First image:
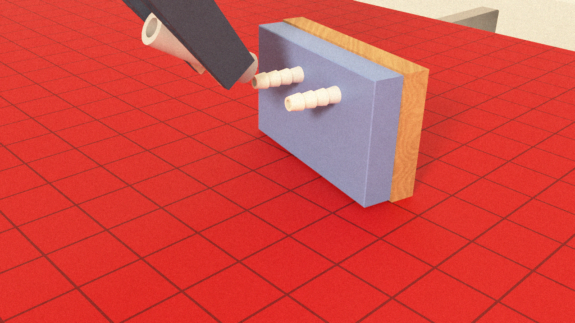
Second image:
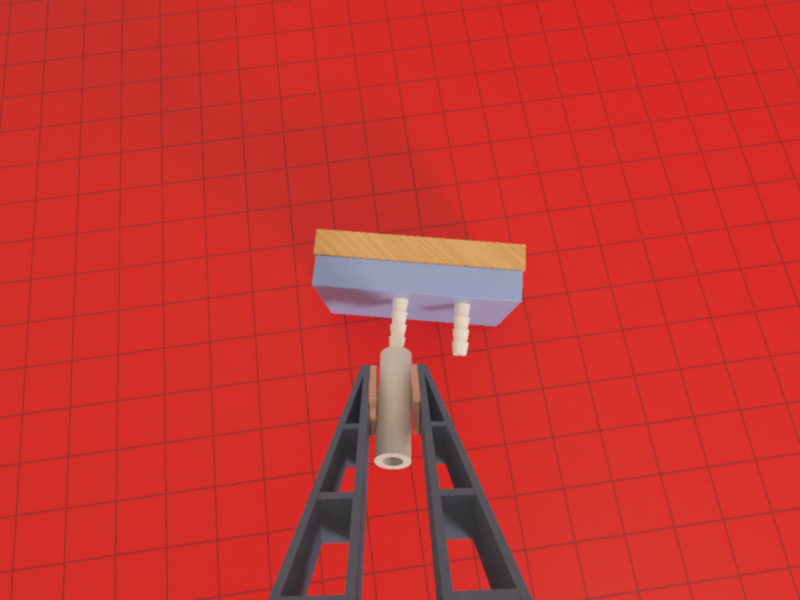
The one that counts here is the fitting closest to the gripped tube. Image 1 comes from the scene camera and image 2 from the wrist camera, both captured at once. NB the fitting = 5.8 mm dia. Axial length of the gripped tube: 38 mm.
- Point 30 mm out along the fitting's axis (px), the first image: [171, 97]
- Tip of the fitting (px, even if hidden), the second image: [396, 349]
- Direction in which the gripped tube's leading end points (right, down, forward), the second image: [0.02, -0.73, 0.68]
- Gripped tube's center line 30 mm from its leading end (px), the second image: [393, 436]
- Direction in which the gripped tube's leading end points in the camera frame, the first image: [0.71, 0.22, 0.67]
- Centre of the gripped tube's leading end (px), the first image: [247, 68]
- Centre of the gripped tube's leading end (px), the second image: [396, 354]
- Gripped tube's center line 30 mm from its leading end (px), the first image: [173, 37]
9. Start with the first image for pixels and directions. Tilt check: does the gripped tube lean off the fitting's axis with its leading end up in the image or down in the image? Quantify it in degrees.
Down, 25°
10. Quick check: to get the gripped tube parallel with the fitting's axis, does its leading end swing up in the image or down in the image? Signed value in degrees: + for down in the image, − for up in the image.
-25
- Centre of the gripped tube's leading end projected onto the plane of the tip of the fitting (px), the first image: [254, 67]
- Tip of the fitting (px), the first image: [254, 82]
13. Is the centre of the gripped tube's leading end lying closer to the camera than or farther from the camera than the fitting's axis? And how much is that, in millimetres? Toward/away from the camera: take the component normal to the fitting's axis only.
Closer, 2.2 mm
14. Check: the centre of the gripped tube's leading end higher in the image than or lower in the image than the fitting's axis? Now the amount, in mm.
Higher, 5.0 mm
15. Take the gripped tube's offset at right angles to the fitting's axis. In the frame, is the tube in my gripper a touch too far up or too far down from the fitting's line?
up
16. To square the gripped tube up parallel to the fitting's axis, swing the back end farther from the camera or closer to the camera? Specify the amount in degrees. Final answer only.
Farther, 15°
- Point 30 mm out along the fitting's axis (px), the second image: [388, 436]
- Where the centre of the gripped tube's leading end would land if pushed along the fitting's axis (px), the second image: [396, 347]
